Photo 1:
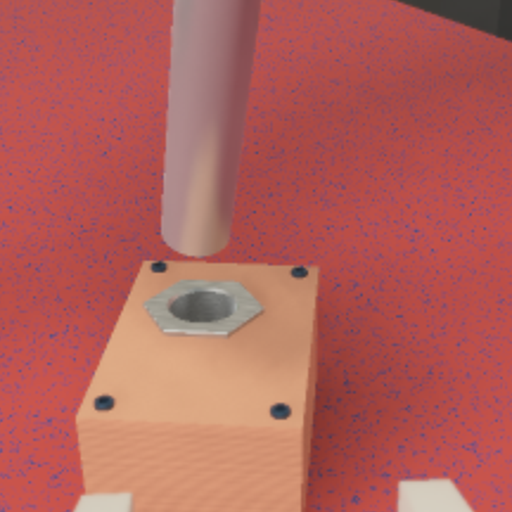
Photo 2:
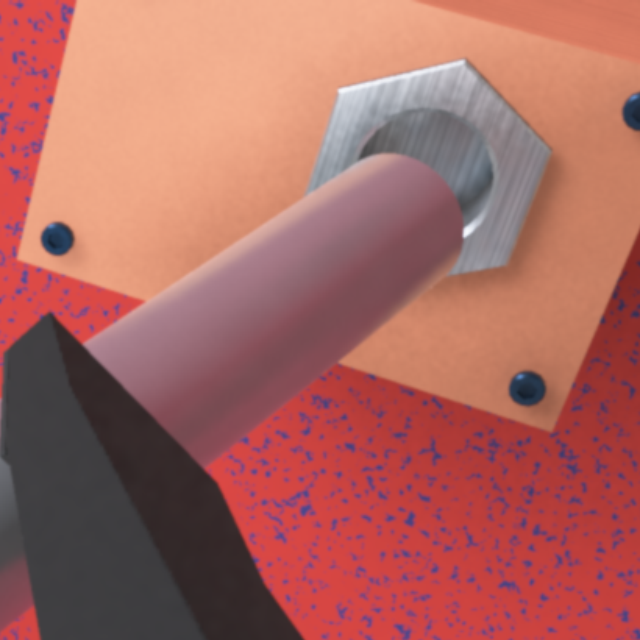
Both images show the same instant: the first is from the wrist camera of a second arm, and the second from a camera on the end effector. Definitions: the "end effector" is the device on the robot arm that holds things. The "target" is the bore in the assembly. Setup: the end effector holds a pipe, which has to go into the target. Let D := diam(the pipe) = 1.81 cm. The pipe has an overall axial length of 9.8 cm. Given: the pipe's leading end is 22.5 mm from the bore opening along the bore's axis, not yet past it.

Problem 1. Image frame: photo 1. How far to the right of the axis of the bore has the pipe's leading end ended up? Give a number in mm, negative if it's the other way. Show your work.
Tip at [195, 231], bore at [203, 304]
Gap along the axis ≈ 22.5 mm
Pushed straight in, it lands at [199, 306]
Its miss has a component of 3.9 px to the left
Scale that way ≈ 3.66 px/mm
Offset = 3.9 / 3.66 = 1.1 mm
Answer: -1.1
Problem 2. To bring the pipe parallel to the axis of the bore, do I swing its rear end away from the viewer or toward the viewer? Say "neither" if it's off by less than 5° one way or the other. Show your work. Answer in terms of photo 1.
If it were straight, the pipe would be seen about 65° from end-on
It's seen about 45° from end-on
Its rear end leans 65 - 45 = 20° toward the viewer, so its tip points away from the viewer
Answer: away
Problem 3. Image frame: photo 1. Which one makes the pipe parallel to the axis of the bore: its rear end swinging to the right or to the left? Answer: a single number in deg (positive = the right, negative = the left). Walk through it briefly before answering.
Tip at [195, 231]
50 mm back along its center line: [211, 71]
If it were straight, that would be at [186, 36]
The difference has a component of 22.4 px to the right
At about 4.39 px/mm, that's 22.4 / 4.39 = 5.1 mm
Its rear end leans asin(5.1 / 50) = 6° that way, so its tip points to the left
Answer: -6
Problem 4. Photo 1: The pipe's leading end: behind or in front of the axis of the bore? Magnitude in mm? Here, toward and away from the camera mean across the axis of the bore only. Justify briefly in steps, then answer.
Photo 1: tip at [195, 231], bore at [203, 304]
Photo 2: tip at [396, 223], bore at [422, 179]
Let g be the gap along the axis, d the offset away from photo 1's camera, and s the offset to the right in photo 1
s ≈ -1.1 mm
In photo 1 it looks 19.1 mm out along the axis: 0.88 g + 0.48 d = 19.1
In photo 2 it looks -1.4 mm across the axis (right is positive): 0.99 d + 0.15 s = -1.4
Solving: g = 22.4 mm, d = -1.2 mm
Answer: 1.2 mm in front
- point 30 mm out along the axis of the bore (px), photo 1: [198, 202]
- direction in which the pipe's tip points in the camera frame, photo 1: [-0.14, 0.61, 0.78]
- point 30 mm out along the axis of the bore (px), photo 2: [398, 252]
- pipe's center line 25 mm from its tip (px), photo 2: [295, 296]
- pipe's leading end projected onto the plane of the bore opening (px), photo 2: [414, 170]
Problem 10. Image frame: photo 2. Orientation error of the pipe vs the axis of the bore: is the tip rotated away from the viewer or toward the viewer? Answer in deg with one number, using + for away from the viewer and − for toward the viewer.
-9
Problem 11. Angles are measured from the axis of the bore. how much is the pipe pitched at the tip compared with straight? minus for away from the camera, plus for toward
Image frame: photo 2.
+9°
